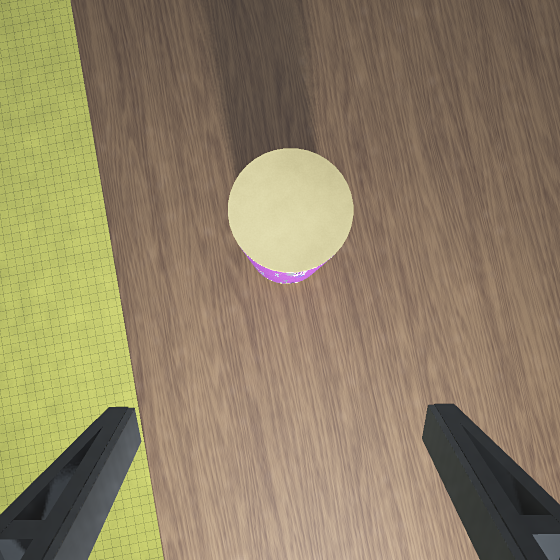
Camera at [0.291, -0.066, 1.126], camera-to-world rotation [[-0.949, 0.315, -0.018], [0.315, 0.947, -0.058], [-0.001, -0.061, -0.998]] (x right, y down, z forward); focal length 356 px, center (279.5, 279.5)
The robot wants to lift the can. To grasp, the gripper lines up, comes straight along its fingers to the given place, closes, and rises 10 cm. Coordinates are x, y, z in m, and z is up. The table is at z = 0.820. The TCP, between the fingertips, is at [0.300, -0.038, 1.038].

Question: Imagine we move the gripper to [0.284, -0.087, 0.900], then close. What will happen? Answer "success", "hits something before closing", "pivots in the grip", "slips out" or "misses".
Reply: slips out

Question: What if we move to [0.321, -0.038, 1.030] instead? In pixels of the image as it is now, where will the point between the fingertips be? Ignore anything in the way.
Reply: [204, 439]

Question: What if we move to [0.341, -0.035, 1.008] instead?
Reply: [161, 444]

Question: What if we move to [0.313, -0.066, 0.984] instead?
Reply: [226, 319]

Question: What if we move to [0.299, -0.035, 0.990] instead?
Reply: [285, 387]
